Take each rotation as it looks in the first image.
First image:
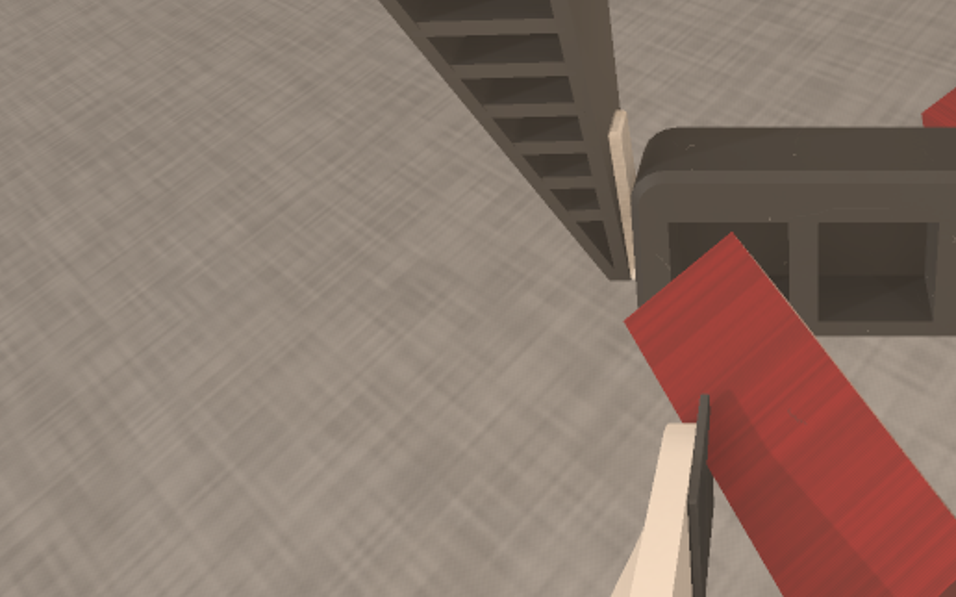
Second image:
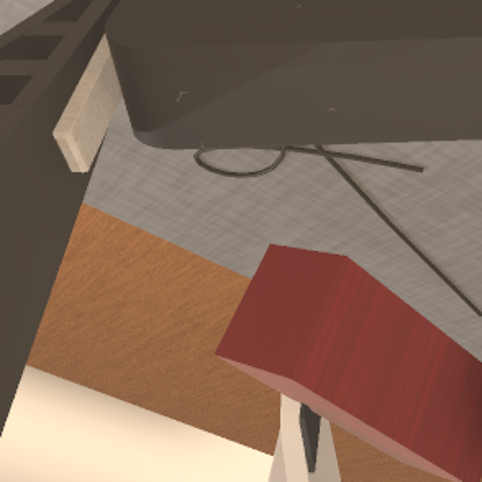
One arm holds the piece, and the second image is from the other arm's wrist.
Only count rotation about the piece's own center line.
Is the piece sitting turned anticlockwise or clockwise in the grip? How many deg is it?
26° anticlockwise

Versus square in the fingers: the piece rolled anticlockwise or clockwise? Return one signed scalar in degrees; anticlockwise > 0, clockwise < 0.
26
